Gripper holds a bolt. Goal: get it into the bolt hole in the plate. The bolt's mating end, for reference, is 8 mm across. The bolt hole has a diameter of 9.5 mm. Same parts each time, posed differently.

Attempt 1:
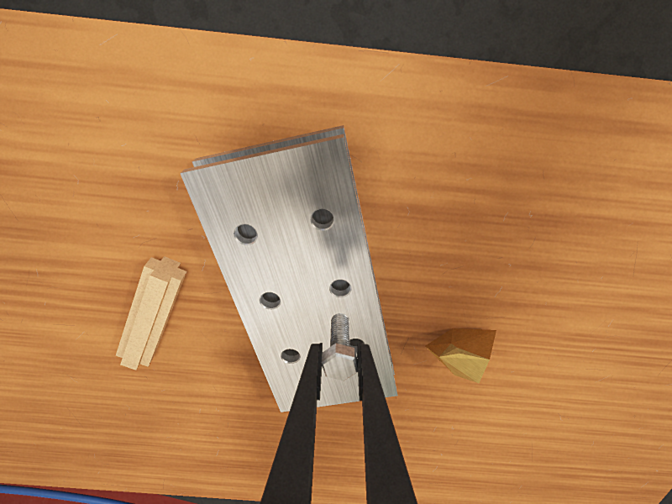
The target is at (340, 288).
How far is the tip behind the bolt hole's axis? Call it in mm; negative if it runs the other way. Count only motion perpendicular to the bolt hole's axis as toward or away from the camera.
0.0

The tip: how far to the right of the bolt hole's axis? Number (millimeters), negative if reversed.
0.0

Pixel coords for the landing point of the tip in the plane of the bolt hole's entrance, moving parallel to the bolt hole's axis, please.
(340, 288)

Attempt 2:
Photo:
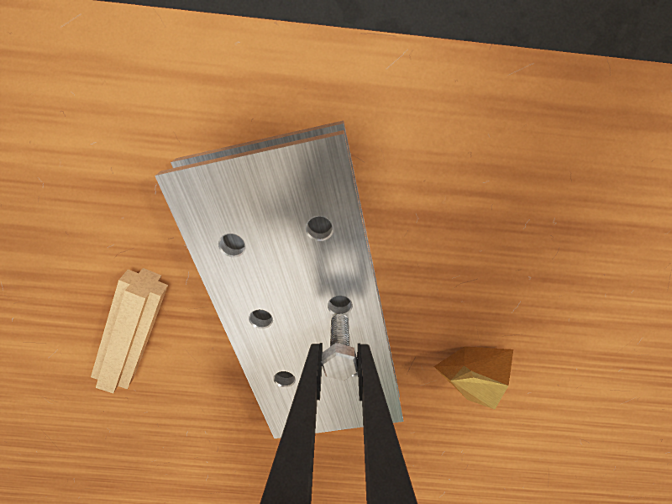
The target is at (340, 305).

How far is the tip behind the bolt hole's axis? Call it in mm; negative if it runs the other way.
+6.9

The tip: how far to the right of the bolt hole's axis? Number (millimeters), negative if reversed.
+0.1

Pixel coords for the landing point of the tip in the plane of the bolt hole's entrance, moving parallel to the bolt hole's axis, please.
(340, 318)

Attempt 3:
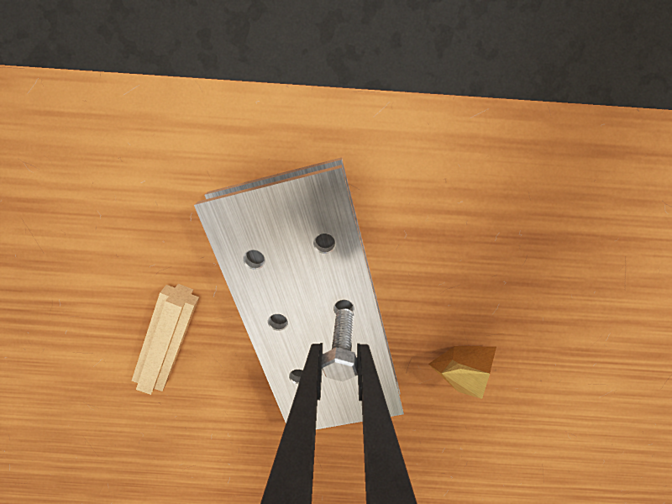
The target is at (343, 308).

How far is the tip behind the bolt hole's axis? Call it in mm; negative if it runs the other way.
-16.0

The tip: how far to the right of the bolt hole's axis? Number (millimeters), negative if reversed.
+0.6

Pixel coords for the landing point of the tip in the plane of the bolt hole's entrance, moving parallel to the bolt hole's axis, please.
(344, 280)

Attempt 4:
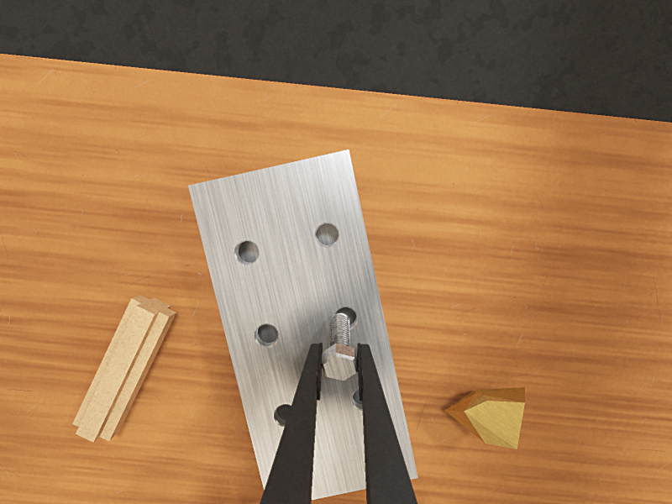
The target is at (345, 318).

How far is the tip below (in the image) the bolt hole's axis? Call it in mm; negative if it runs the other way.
+0.3

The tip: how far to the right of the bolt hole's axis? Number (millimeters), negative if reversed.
-2.4

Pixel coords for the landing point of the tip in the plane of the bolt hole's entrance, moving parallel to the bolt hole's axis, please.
(340, 319)

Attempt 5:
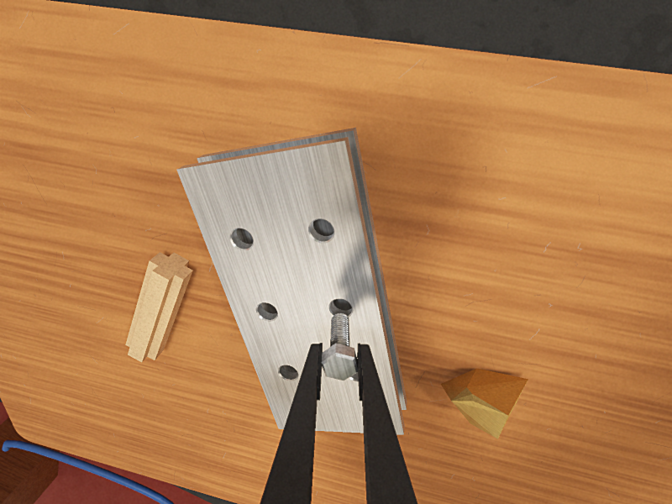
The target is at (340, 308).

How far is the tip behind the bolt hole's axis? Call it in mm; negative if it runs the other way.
+3.7

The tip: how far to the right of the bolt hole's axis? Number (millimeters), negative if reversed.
+1.4

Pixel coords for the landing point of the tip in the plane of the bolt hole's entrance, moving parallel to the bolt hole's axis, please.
(341, 316)

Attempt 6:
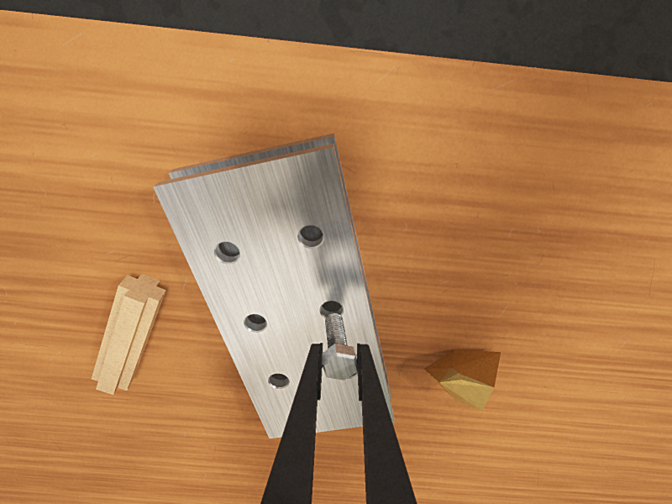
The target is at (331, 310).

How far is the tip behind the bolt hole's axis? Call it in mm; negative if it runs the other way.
+1.0

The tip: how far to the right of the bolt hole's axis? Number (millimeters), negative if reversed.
+1.1

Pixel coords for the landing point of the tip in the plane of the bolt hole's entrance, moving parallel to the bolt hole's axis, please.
(334, 312)

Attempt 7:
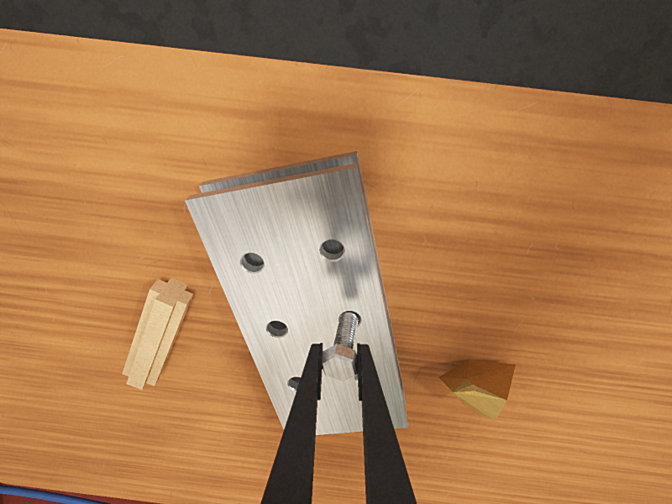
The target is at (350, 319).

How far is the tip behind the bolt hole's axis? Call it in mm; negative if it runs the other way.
-7.8

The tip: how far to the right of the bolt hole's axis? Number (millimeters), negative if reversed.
-0.5

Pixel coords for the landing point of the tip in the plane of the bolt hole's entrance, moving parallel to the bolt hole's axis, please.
(349, 306)

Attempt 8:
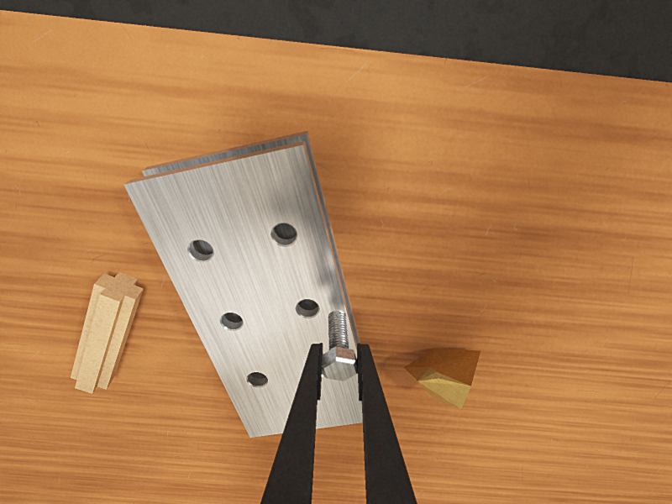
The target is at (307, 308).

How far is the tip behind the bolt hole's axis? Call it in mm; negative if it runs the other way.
-1.3

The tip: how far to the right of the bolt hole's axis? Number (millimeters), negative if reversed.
+12.8

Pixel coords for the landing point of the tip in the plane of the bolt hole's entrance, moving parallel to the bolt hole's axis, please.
(337, 308)
